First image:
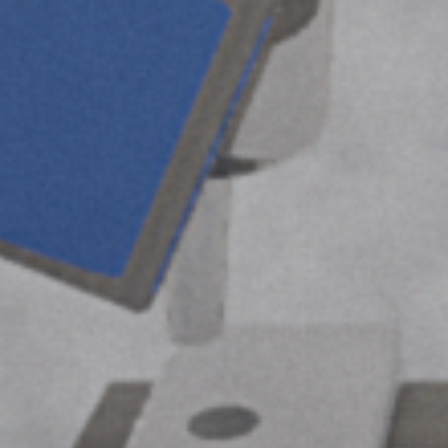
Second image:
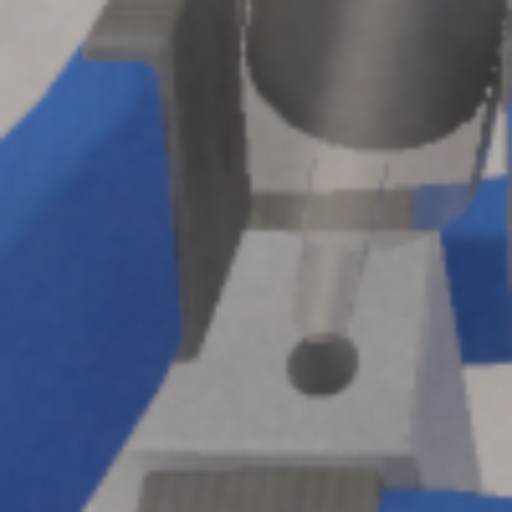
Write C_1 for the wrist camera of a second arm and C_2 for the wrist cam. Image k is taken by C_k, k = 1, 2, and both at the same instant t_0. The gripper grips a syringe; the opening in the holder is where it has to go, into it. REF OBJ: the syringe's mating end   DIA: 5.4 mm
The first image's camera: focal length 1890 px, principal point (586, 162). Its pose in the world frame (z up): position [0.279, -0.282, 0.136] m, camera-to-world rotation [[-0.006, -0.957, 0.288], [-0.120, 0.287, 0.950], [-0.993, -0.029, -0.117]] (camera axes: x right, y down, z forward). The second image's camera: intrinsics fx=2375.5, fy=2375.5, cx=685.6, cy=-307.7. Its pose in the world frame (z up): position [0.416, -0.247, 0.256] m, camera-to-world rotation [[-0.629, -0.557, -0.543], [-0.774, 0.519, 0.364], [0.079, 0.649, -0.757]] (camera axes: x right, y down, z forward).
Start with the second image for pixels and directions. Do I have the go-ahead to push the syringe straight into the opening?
Not yet. Swing the syringe's back end 15° to the left and 2° nearer to the camera, pivoting on its leading end. Shift the syringe 1 mm to the left and 2 mm further from the camera. Then push it straight in.
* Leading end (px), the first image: (195, 328)
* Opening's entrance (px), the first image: (223, 422)
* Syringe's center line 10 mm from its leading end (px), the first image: (195, 223)
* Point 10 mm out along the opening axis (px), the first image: (214, 308)
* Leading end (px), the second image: (321, 320)
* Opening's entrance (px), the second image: (323, 364)
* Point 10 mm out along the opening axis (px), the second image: (305, 296)
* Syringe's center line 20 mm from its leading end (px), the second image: (353, 146)
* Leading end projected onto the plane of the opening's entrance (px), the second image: (336, 379)
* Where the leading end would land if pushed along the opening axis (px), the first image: (203, 430)

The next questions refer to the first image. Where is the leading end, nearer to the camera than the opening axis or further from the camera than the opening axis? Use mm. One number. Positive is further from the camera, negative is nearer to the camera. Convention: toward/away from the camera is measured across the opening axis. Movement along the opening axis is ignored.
-1
